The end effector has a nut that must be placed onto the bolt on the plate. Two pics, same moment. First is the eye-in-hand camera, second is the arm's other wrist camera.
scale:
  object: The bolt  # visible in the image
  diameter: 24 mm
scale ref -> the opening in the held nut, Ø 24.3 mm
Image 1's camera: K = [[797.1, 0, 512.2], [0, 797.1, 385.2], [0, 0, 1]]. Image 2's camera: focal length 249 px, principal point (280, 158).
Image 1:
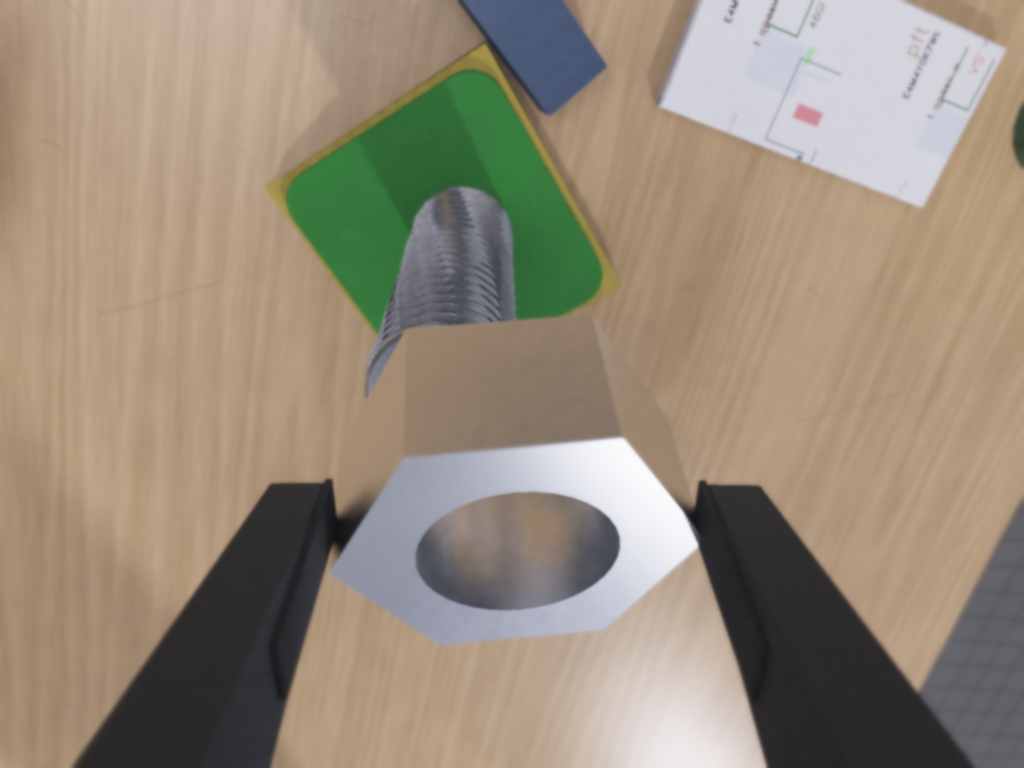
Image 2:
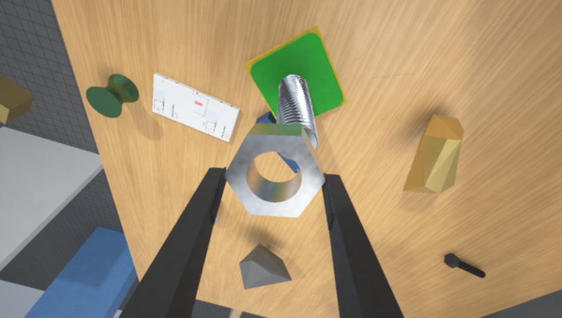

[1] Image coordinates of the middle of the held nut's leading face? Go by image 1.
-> (505, 429)
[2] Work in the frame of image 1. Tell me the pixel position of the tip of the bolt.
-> (440, 396)
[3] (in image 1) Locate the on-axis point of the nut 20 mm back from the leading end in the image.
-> (518, 553)
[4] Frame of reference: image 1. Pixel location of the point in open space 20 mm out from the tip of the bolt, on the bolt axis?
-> (429, 471)
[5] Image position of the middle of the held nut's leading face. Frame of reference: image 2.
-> (278, 160)
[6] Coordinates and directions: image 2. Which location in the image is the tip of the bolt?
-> (296, 144)
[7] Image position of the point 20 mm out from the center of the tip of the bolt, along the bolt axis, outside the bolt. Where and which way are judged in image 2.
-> (298, 167)
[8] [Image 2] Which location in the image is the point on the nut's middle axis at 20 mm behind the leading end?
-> (273, 177)
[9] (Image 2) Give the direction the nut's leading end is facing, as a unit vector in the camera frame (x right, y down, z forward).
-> [0.08, -0.36, 0.93]
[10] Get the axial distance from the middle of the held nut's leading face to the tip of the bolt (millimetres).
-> 13 mm
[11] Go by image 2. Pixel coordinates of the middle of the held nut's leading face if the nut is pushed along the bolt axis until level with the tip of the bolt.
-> (278, 146)
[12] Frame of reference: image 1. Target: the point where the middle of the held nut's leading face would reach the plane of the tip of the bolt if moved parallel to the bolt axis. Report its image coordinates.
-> (505, 384)
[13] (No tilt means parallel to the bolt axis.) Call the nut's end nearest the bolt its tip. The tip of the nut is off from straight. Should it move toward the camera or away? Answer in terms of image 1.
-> away
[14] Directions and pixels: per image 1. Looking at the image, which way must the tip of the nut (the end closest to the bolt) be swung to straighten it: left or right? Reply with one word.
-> right
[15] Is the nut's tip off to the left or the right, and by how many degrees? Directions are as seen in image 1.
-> The left, 5.5°
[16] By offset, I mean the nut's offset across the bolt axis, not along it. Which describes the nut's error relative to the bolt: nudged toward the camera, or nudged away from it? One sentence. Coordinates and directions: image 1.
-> It's nudged toward the camera.
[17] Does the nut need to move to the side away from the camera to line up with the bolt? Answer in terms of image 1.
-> Yes
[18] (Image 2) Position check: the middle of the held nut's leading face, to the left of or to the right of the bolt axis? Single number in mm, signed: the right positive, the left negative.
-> -10
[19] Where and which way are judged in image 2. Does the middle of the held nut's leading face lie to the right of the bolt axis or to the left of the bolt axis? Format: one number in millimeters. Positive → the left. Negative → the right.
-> +10
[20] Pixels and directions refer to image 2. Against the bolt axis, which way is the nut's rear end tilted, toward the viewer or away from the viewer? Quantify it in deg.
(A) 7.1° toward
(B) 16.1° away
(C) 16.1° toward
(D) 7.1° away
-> C
